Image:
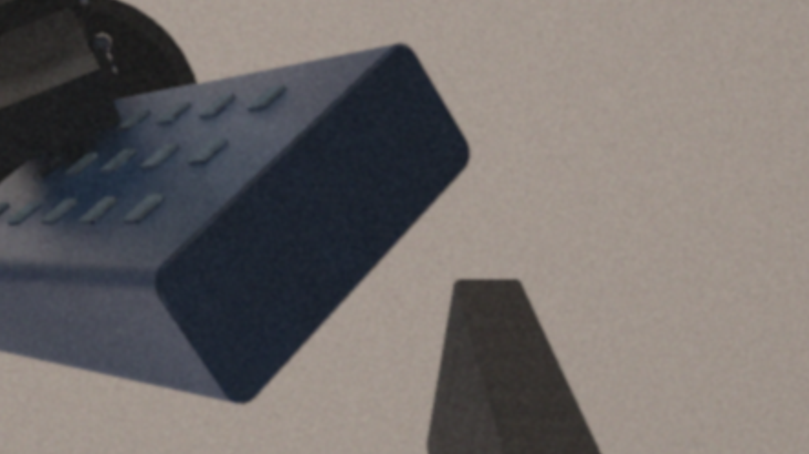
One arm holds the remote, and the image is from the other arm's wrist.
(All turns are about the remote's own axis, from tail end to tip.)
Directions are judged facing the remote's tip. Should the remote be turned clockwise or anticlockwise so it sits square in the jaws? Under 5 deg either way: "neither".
Clockwise

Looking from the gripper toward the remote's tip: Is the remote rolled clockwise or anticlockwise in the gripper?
Clockwise
